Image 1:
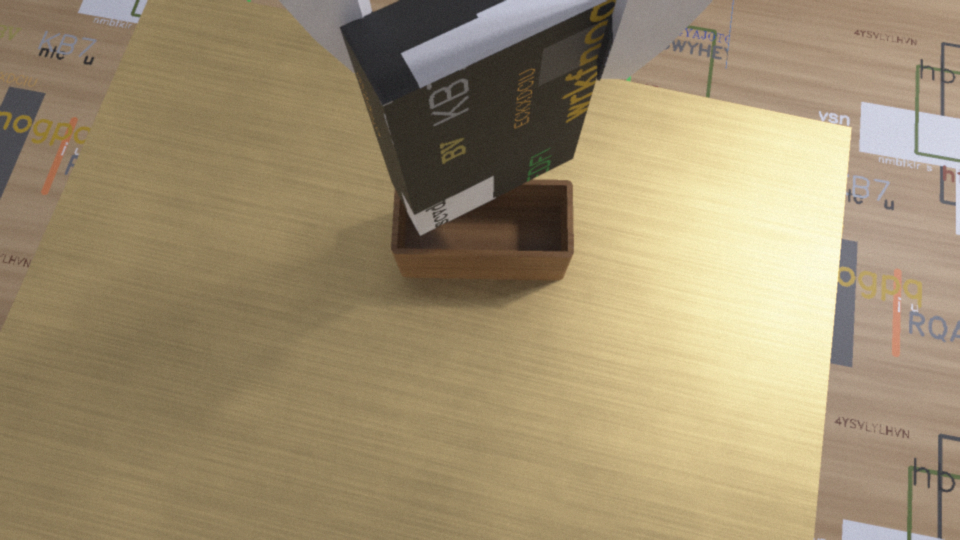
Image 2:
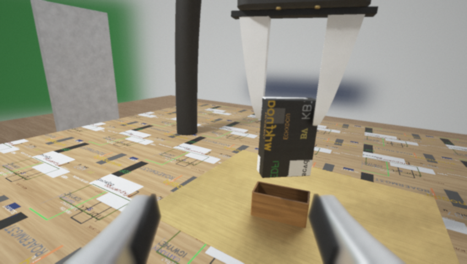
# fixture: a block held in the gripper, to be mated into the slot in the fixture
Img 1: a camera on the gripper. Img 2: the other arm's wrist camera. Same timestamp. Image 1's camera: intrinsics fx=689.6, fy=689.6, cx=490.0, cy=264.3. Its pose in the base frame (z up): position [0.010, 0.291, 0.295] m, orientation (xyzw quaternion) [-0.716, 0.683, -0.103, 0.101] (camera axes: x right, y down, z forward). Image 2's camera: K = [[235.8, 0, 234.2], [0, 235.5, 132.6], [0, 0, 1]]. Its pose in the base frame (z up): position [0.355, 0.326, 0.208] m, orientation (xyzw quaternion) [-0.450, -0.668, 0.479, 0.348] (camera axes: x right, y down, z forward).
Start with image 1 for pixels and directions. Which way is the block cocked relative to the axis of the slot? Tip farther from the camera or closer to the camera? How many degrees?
1 degree farther
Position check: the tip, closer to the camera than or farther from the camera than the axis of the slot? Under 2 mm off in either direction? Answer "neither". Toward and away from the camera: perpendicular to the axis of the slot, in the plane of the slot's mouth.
farther
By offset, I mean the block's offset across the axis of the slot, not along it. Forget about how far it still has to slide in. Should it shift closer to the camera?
Yes
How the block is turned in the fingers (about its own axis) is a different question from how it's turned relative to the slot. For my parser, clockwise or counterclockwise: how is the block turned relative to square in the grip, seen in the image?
counterclockwise
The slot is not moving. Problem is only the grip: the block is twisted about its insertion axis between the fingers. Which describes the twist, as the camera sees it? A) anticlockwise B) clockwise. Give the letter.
A
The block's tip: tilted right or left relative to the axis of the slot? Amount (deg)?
0 degrees
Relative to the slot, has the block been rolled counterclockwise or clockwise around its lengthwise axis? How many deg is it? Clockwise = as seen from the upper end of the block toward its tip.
29 degrees counterclockwise
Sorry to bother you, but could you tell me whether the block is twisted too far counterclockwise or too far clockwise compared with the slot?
Counterclockwise
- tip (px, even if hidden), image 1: [482, 171]
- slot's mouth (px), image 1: [483, 216]
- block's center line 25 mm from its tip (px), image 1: [482, 137]
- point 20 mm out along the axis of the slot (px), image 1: [483, 195]
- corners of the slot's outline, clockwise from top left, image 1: [400, 181], [567, 185], [568, 251], [396, 248]
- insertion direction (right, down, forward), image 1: [-0.01, 0.29, 0.96]
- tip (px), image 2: [283, 173]
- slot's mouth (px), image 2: [281, 191]
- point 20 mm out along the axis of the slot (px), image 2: [282, 176]
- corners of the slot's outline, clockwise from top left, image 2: [258, 181], [308, 191], [307, 203], [253, 191]
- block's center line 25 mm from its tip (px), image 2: [285, 152]
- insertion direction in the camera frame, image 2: [-0.03, 0.95, 0.30]
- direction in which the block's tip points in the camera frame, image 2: [-0.04, 0.96, 0.29]
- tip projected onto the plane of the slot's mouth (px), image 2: [280, 194]
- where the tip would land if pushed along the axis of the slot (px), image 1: [482, 202]
